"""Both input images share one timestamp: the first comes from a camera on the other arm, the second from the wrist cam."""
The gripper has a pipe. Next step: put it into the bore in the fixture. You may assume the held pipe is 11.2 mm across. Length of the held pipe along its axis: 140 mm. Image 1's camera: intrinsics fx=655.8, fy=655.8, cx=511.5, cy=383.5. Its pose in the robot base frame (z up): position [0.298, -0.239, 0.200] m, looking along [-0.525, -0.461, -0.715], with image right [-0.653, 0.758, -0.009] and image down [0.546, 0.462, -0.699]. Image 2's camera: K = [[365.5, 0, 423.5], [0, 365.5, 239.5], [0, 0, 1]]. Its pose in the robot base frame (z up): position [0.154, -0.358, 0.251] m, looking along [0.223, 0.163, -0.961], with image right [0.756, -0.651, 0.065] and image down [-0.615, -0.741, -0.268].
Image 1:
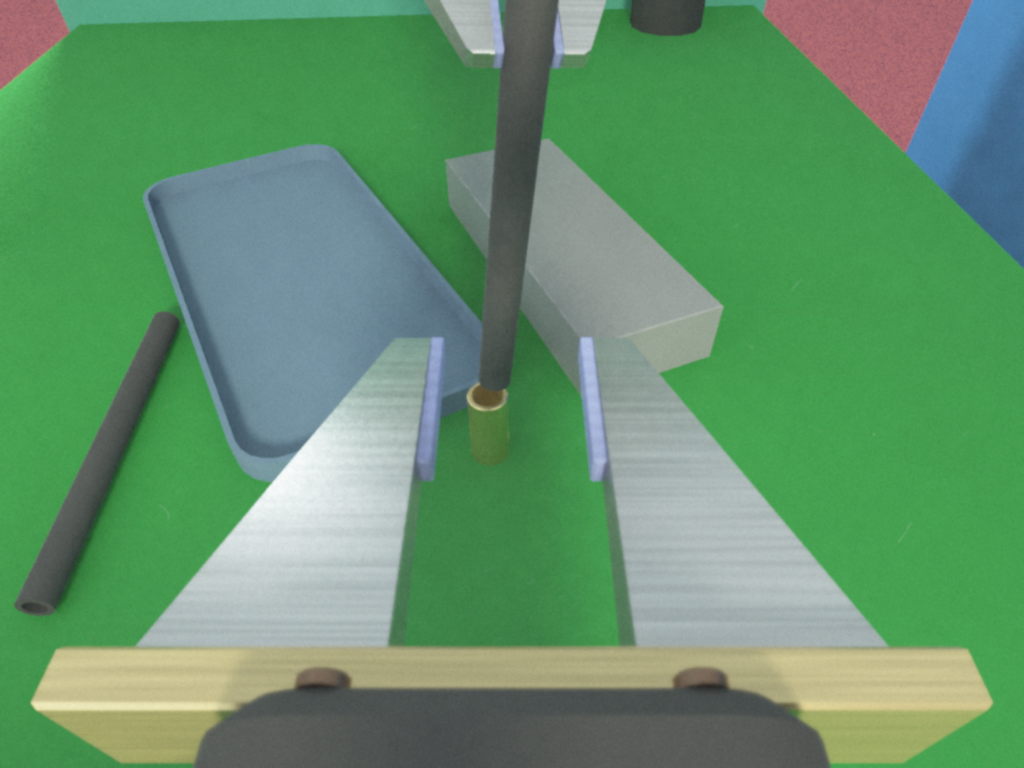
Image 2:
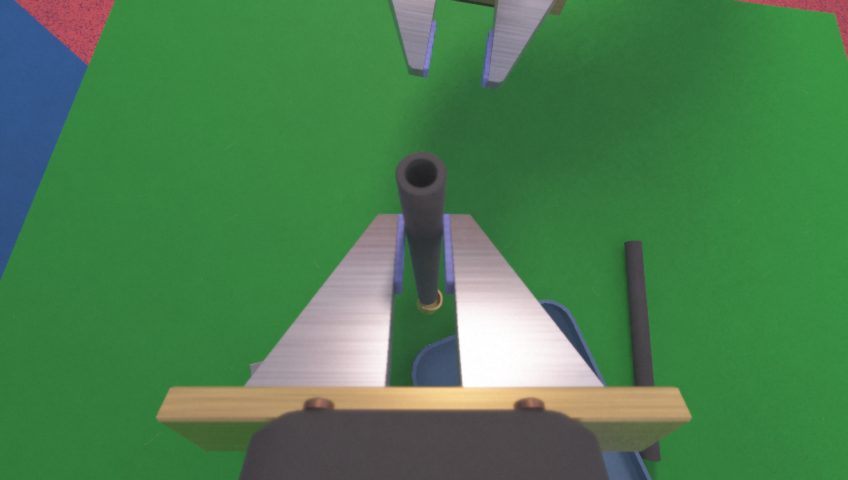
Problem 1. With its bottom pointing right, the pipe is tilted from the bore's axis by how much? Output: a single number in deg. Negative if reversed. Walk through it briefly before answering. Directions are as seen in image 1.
Bottom at [494, 378]
50 mm back along its center line: [506, 263]
If it were straight, that would be at [489, 257]
The difference has a component of 15.8 px right
At about 3.47 px/mm, that's 15.8 / 3.47 = 4.6 mm
Its upper end leans asin(4.6 / 50) = 5° that way, so its bottom points left
=> -5

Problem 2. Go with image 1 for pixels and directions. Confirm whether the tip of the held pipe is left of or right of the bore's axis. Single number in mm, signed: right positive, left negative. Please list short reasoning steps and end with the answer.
Bottom at [494, 378], bore at [487, 394]
Gap along the axis ≈ 8.6 mm
Pushed straight in, it lands at [495, 396]
Its miss has a component of 7.7 px right
Scale that way ≈ 2.83 px/mm
Offset = 7.7 / 2.83 = 2.7 mm
=> 2.7

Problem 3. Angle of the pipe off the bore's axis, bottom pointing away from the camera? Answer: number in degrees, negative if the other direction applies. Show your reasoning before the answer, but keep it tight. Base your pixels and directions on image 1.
If it were straight, the pipe would be seen about 45° from end-on
It's seen about 42° from end-on
Its upper end leans 45 - 42 = 3° toward the camera, so its bottom points away from the camera
=> 3

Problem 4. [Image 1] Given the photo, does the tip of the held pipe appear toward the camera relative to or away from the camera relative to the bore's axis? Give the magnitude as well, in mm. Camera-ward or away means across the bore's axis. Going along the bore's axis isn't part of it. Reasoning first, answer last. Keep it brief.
Bottom at [494, 378], bore at [487, 394]
Gap along the axis ≈ 8.6 mm
Pushed straight in, it lands at [495, 396]
Its miss has a component of 1.6 px toward the camera
Scale that way ≈ 2.06 px/mm
Offset = 1.6 / 2.06 = 0.8 mm
=> 0.8 mm toward
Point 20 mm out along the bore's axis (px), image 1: [485, 353]
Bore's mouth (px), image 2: [431, 298]
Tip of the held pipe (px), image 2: [427, 295]
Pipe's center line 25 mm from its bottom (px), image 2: [427, 285]
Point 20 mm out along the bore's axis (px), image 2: [434, 294]
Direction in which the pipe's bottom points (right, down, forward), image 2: [0.02, 0.33, 0.94]
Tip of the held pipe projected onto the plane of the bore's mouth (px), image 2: [426, 296]

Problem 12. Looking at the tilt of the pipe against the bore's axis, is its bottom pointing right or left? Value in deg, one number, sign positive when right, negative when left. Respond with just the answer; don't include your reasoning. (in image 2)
5

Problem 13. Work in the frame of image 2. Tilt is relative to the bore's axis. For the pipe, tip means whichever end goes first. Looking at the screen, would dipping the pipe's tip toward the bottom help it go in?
No

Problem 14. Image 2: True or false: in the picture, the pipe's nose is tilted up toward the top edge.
False
